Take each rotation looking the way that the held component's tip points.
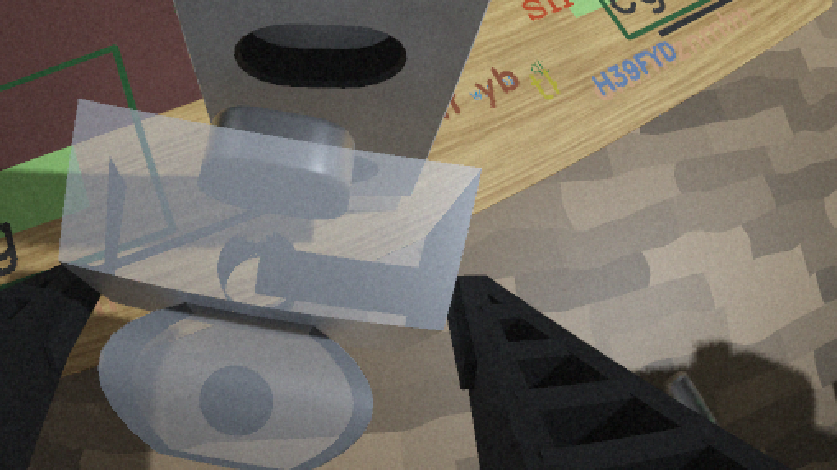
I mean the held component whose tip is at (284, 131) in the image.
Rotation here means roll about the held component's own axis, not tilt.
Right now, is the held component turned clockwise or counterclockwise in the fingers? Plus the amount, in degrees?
6.8° clockwise
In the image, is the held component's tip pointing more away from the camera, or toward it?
Away
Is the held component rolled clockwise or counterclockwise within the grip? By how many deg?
6.8° clockwise
